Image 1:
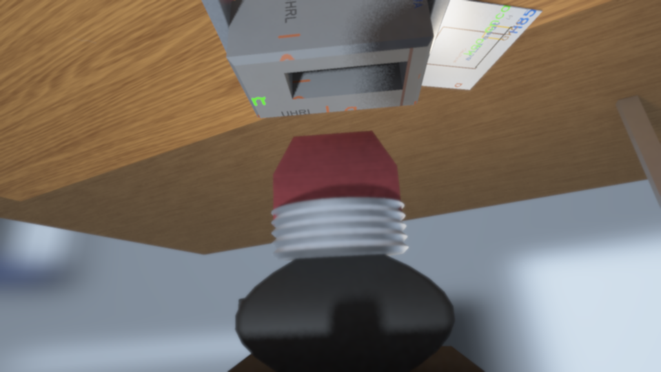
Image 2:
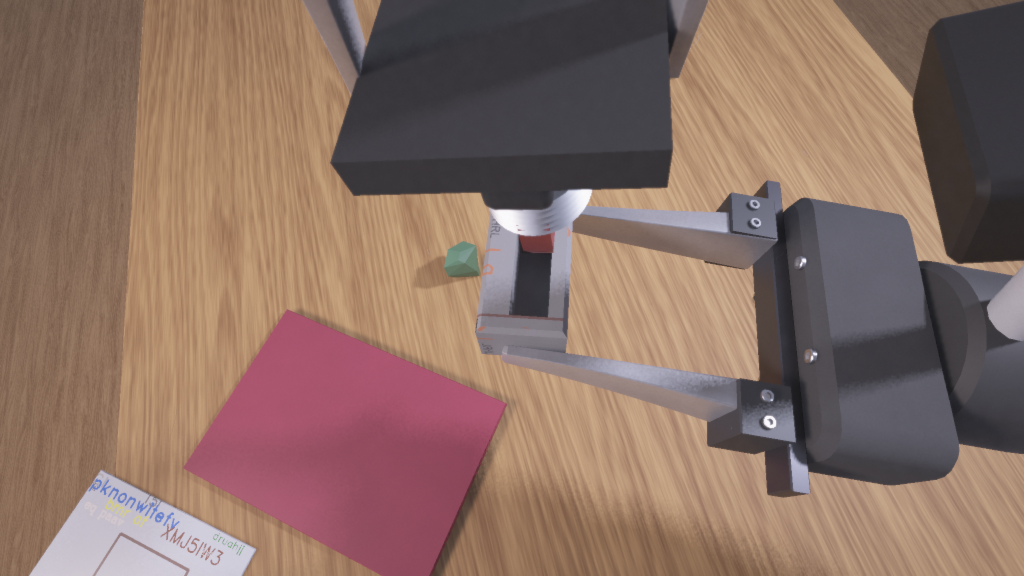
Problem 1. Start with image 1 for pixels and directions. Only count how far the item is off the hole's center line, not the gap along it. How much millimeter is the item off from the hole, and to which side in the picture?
4.3 mm to the left
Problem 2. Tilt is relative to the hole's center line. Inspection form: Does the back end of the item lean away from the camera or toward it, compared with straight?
The back end leans 7° away from the camera.
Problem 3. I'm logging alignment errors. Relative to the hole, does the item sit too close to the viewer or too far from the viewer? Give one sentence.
It sits too close to the viewer.
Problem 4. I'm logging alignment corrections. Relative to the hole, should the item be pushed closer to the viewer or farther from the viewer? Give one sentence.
It should be pushed farther from the viewer.
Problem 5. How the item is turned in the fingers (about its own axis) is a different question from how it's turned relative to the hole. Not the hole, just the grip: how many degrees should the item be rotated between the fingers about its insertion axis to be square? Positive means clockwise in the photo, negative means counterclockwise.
-8°
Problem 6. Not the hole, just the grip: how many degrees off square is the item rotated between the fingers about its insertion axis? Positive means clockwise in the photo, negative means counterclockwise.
8°
